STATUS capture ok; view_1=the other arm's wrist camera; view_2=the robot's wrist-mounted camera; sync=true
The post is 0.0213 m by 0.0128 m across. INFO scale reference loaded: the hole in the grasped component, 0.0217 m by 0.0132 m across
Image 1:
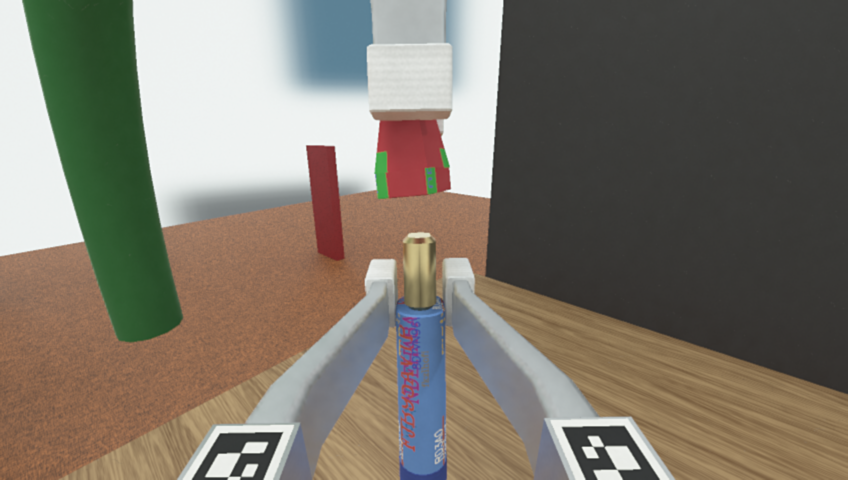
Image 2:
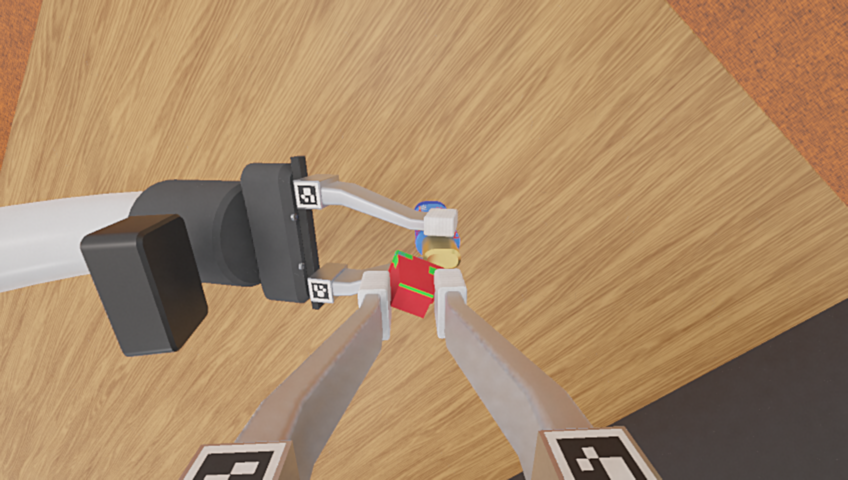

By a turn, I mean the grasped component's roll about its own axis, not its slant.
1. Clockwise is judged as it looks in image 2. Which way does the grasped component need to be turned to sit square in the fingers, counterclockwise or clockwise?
Counterclockwise

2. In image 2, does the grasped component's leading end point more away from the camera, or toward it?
Away

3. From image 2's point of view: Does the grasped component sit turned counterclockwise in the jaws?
No
